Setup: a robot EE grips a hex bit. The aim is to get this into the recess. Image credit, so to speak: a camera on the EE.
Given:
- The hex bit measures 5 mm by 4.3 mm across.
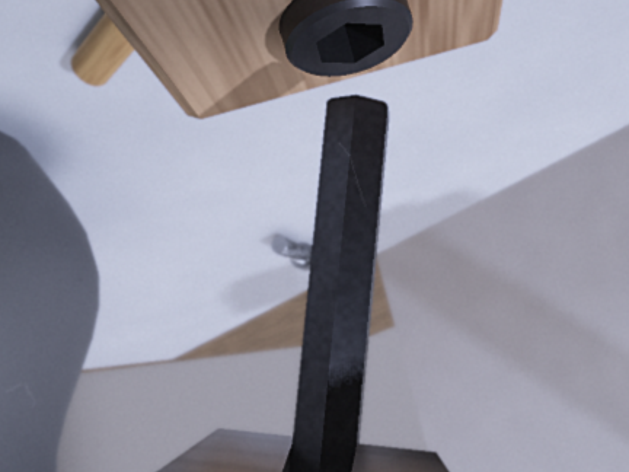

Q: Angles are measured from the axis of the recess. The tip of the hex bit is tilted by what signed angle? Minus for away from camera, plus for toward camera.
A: +7°

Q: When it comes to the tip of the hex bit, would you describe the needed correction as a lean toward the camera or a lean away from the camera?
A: Away

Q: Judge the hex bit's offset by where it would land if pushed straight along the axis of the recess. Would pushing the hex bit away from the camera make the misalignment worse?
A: Yes

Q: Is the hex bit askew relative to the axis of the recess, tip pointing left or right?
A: right

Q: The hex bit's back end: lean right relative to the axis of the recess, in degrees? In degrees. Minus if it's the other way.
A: -20

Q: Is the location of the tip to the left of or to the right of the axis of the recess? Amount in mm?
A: left, 1 mm

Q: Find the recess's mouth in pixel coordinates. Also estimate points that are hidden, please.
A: (351, 44)

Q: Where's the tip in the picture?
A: (359, 104)

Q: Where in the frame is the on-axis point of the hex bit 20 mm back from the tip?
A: (331, 388)

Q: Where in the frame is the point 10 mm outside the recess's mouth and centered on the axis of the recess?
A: (386, 171)

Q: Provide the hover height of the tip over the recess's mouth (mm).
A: 4 mm

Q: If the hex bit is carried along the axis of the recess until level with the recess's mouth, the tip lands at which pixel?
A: (344, 51)
